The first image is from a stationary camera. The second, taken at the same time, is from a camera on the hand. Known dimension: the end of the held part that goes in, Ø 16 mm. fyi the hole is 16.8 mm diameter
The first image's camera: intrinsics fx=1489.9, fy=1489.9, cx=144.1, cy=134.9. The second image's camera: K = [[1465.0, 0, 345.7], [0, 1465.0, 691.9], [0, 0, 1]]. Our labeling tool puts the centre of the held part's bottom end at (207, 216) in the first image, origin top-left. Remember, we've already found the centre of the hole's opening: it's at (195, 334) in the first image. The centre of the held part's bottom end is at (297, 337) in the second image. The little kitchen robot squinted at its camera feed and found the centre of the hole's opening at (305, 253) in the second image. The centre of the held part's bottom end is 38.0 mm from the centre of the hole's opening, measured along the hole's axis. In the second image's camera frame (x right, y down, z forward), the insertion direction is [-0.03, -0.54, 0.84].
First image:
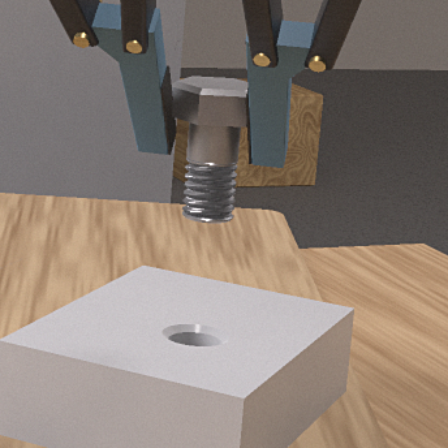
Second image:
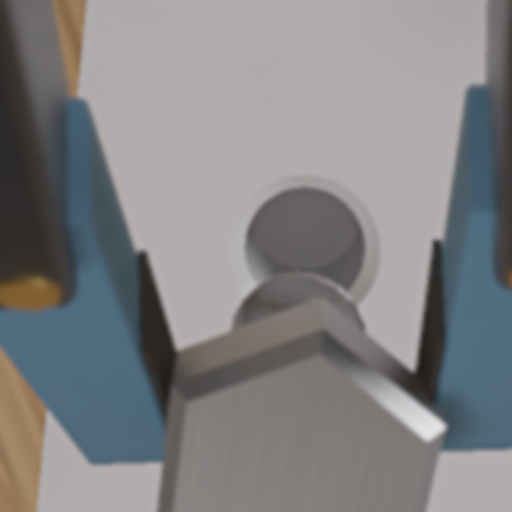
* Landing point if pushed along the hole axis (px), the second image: (298, 245)
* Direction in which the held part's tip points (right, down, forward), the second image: [-0.03, -0.53, 0.85]
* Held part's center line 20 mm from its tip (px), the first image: (212, 152)
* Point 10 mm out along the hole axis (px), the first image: (198, 304)
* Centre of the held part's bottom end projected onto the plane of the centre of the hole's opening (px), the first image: (197, 336)
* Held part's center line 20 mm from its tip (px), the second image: (297, 401)
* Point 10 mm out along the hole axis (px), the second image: (305, 274)
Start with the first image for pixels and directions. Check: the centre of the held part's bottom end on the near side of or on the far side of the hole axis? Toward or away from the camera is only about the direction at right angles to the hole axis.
Near side
